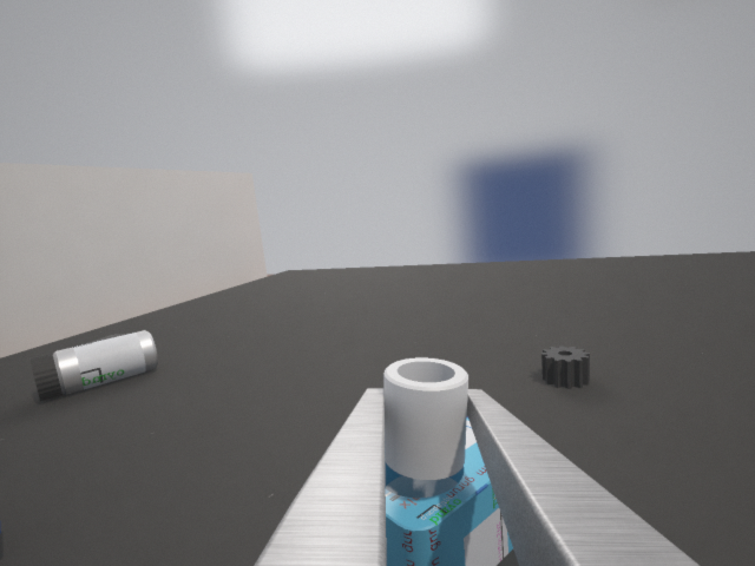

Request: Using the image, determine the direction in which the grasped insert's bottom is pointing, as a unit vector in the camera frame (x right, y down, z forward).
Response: [0.00, 0.99, 0.17]
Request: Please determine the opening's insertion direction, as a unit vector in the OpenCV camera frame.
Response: [0.10, 0.98, 0.18]
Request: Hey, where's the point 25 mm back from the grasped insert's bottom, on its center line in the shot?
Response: (425, 371)
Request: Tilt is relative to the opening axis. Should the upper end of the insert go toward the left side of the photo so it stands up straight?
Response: Yes
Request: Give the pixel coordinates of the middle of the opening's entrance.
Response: (419, 468)
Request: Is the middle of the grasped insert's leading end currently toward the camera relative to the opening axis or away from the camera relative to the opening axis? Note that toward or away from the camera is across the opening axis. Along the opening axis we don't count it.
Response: toward
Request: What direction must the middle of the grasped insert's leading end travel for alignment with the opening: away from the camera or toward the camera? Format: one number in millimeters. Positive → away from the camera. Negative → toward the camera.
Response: 5
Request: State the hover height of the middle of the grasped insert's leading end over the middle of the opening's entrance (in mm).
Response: 8 mm
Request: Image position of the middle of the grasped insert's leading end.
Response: (423, 455)
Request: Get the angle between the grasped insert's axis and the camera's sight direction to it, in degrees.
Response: 59°
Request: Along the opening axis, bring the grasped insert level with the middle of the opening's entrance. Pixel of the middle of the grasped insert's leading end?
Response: (426, 479)
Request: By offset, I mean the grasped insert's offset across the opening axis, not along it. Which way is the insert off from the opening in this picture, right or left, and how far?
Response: Right, 2 mm
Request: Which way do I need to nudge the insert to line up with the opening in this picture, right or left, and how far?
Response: Left, 2 mm
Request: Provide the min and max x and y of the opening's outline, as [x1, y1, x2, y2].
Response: [375, 444, 464, 497]
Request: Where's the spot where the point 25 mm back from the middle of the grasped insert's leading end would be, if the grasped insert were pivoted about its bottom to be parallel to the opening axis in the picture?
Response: (416, 372)
